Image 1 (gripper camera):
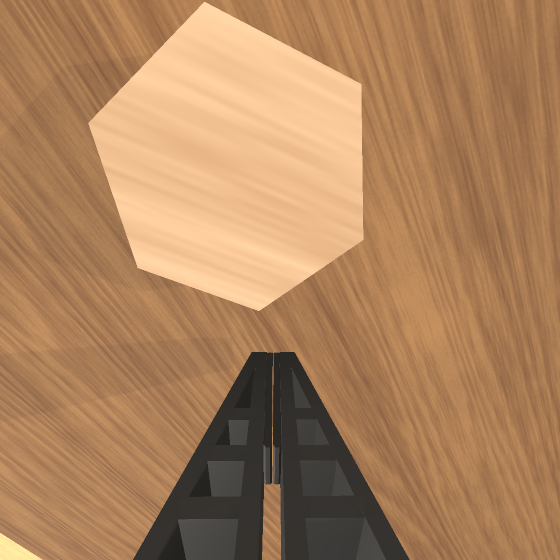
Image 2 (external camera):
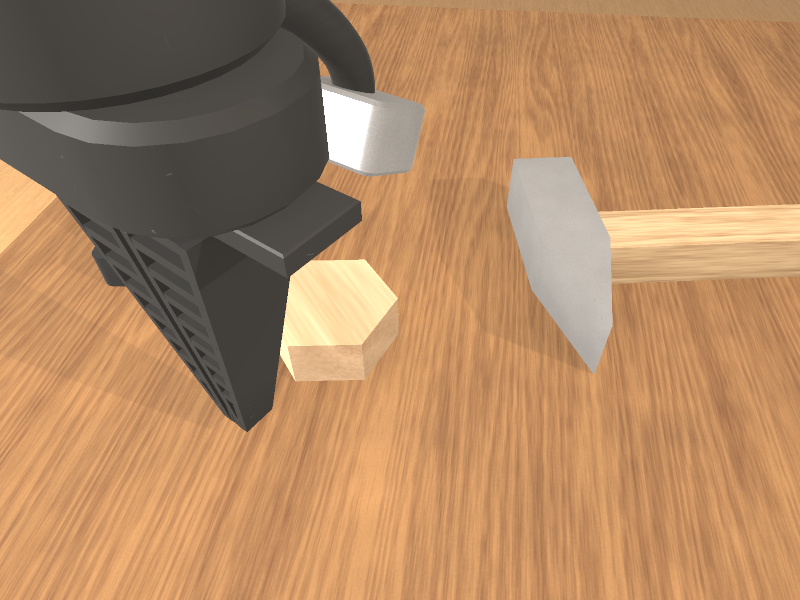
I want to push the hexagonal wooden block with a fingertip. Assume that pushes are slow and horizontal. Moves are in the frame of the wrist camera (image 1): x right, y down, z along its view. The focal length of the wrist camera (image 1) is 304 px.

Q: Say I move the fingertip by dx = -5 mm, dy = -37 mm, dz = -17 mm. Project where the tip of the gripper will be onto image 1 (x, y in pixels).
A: (250, 243)

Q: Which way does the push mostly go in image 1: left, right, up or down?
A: up

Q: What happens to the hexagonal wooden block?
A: It slides along with almost no turn.
